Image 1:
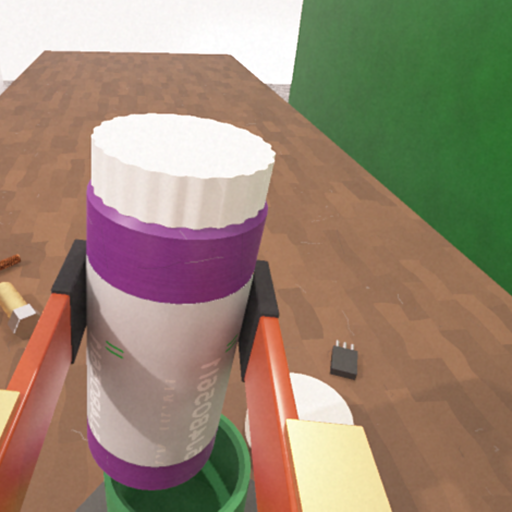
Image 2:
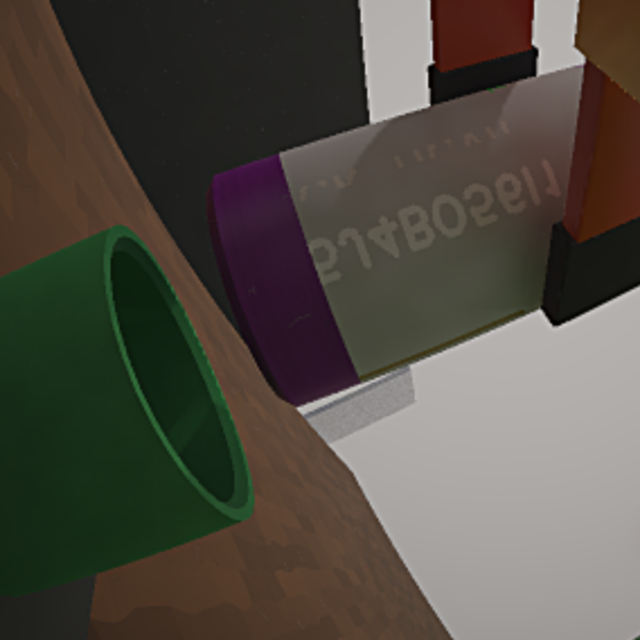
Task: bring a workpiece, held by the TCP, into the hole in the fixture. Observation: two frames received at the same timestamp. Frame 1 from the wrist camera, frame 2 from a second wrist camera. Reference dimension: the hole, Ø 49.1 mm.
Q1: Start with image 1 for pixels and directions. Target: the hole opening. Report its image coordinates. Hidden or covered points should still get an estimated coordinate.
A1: [177, 458]
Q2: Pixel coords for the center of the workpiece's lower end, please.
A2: [151, 431]
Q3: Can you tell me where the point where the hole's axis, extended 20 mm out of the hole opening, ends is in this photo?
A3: [178, 425]
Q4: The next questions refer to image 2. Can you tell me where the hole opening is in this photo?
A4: [181, 372]
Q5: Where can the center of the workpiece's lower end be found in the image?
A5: [246, 294]
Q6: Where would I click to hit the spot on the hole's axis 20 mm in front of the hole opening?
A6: [276, 331]
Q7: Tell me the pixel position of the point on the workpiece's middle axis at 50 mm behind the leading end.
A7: [479, 210]
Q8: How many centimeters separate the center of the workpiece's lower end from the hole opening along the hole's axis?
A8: 1.71 cm
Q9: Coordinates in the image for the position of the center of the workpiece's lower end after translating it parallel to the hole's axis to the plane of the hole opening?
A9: [169, 327]
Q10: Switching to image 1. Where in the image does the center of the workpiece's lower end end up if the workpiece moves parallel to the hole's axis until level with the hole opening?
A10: [151, 459]
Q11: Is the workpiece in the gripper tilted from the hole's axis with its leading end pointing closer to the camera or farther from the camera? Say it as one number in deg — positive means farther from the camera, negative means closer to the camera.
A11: 0
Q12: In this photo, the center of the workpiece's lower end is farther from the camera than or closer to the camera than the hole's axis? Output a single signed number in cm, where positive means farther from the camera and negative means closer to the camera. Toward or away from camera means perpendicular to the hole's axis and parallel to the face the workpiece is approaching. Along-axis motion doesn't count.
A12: -0.05
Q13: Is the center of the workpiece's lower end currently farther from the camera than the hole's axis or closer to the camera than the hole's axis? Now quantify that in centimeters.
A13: closer, 0.05 cm
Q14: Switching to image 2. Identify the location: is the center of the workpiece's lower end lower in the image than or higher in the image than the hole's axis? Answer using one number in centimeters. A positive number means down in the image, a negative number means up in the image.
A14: -0.85
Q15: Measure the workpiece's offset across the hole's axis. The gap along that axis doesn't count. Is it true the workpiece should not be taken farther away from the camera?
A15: Yes
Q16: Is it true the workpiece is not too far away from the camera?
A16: No
